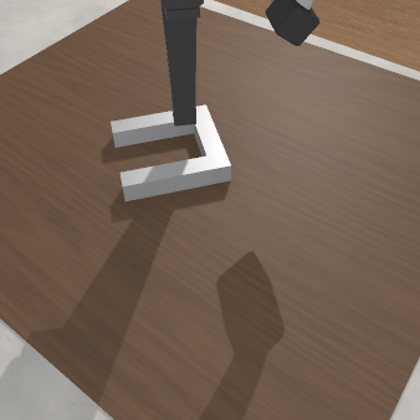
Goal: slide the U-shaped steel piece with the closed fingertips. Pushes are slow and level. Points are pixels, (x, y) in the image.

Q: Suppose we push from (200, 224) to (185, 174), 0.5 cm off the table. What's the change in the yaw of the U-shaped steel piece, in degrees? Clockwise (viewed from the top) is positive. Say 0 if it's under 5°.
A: 0
